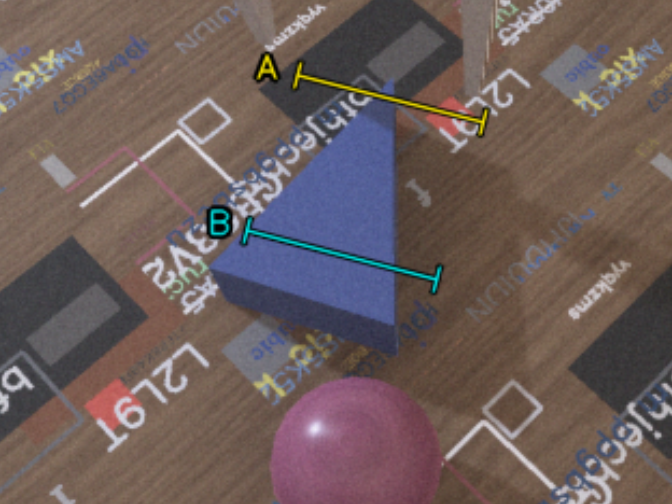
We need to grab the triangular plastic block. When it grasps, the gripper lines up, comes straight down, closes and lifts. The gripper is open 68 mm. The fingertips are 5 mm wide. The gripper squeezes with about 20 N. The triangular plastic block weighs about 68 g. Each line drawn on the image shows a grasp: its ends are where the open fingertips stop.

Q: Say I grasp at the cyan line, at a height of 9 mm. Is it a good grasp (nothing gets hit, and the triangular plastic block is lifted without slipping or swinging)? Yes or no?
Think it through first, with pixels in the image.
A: Open fingertips: (247, 230) and (436, 279)
Way in: clear.
The fingers overlap it by 19 mm from their tips.
Width at the pads: 47 mm
Once gripped, the pads press on it about 20° from head-on.
Weight: about 68 g
Center of mass: (337, 237), 4 mm horizontally from the middle of where it's gripped
The pads can hold that.
Answer: Yes
